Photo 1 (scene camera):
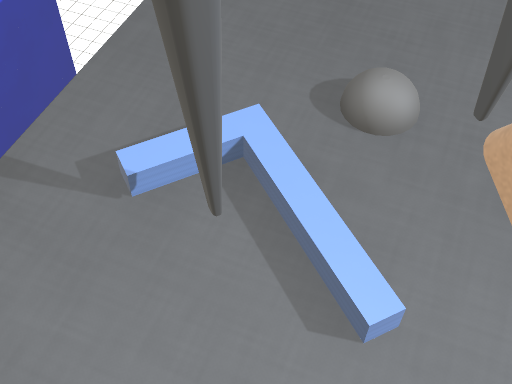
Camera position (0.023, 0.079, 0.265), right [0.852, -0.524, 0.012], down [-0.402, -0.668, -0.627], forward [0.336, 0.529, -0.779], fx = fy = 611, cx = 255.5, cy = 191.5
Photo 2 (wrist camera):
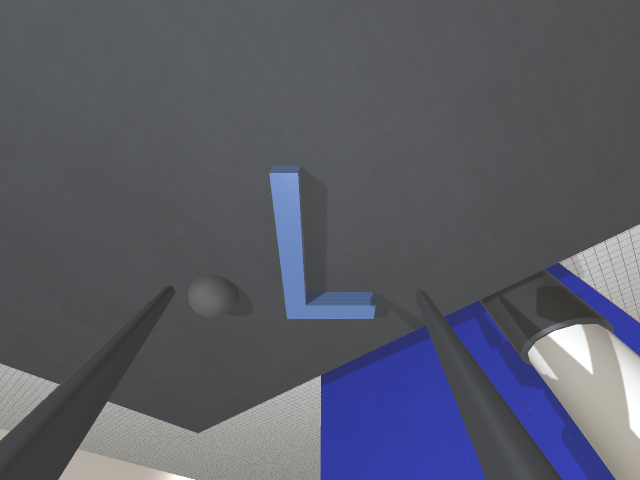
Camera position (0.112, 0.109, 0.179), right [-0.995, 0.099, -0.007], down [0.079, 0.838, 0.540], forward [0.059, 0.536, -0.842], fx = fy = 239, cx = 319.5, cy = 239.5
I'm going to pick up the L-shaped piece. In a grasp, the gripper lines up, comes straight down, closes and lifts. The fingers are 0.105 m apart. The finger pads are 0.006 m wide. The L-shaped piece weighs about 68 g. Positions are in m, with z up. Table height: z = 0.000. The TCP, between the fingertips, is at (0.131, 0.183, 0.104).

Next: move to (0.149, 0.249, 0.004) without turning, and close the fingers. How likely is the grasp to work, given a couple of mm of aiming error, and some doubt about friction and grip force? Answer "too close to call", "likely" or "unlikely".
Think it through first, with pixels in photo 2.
Open fingertips: (240, 266) and (352, 268)
Their height above the table: 0.004 m
Way in: clear.
The fingers overlap it by 0.013 m from their tips.
Width at the pads: 0.019 m
Once gripped, the pads press on it head-on.
Weight: about 68 g
Center of mass: (308, 271), 0.014 m horizontally from the middle of where it's gripped
The pads can hold that.
Answer: likely
